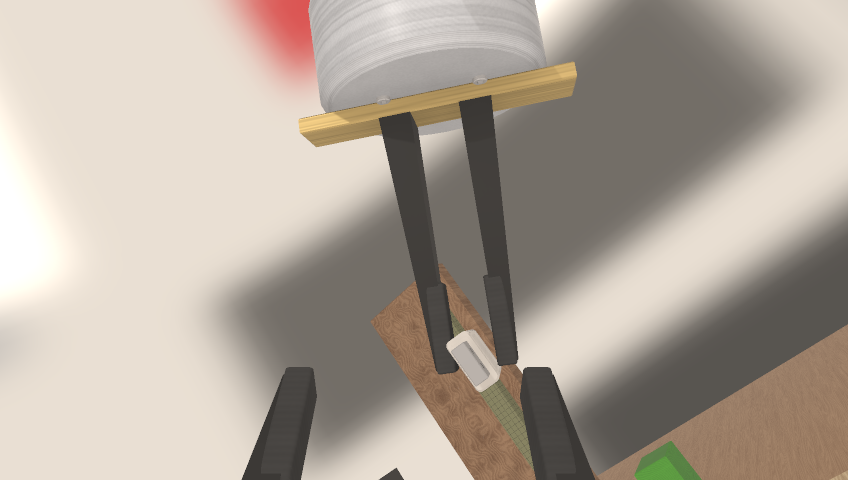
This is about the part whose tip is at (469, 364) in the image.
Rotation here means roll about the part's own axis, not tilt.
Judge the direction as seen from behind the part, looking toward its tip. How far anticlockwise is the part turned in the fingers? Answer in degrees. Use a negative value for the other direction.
-27
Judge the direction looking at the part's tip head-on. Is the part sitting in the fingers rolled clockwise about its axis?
No
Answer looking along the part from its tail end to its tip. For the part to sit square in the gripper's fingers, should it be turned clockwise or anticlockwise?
Anticlockwise
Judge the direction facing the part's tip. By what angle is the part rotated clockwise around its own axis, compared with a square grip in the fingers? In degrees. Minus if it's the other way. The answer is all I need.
-27
